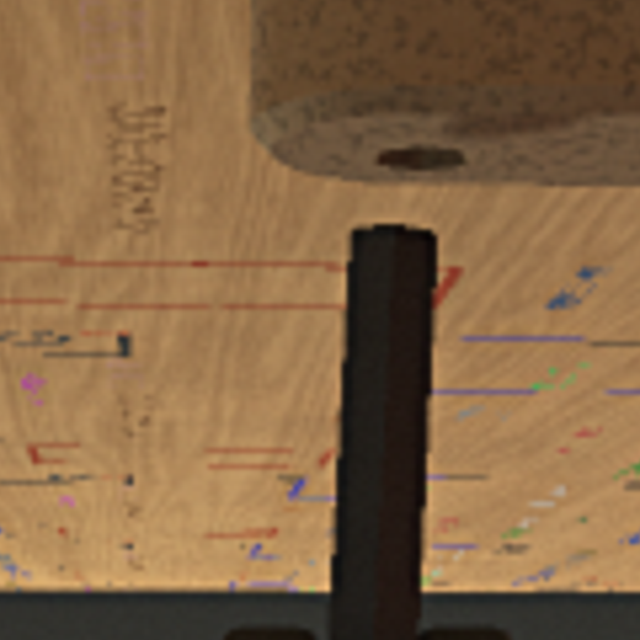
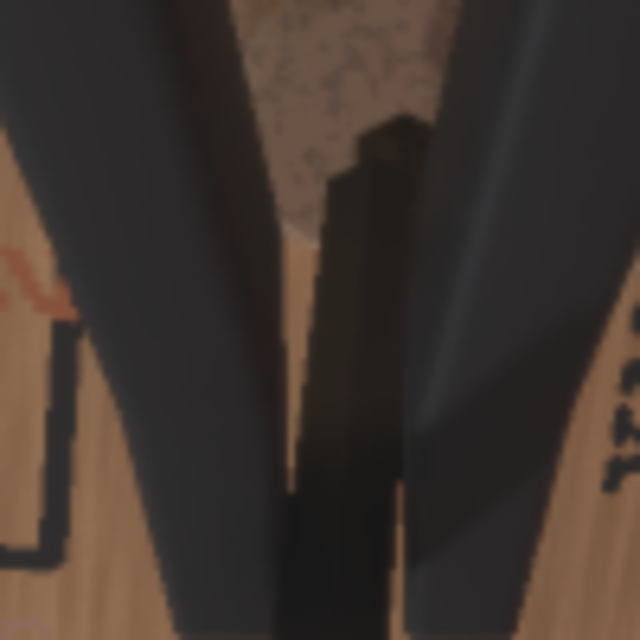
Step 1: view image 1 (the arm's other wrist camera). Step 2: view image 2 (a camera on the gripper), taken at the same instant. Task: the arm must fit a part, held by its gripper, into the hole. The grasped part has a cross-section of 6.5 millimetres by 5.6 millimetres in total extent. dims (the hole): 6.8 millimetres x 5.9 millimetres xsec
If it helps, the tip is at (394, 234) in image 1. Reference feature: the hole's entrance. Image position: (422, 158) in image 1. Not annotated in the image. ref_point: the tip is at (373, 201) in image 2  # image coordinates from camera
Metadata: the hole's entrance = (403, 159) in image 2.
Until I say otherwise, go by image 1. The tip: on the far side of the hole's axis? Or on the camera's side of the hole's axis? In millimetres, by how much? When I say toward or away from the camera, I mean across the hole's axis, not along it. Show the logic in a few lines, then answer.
Image 1: tip at (394, 234), hole at (422, 158)
Image 2: tip at (373, 201), hole at (403, 159)
Let g be the gap along the axis, d the offset away from image 1's camera, and s the offset to the right in image 1
s ≈ -1.9 mm
In image 1 it looks 4.8 mm out along the axis: 0.97 g + 0.24 d = 4.8
In image 2 it looks 2.4 mm out along the axis: 0.51 g + 0.86 d + 0.01 s = 2.4
Solving: g = 5.0 mm, d = -0.1 mm
Answer: 0.1 mm to the camera's side

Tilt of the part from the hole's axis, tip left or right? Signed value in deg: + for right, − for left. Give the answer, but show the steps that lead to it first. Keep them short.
Tip at (394, 234)
20 mm back along its center line: (378, 544)
If it were straight, that would be at (394, 546)
The difference has a component of 15.9 px left
At about 15.9 px/mm, that's 15.9 / 15.9 = 1.0 mm
Its rear end leans asin(1.0 / 20) = 3° that way, so its tip points right
Answer: 3
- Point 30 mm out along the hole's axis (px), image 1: (423, 625)
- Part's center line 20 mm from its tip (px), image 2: (357, 372)
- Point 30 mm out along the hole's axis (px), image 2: (409, 438)
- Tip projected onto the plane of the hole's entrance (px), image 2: (373, 158)
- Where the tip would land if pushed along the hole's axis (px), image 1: (394, 158)
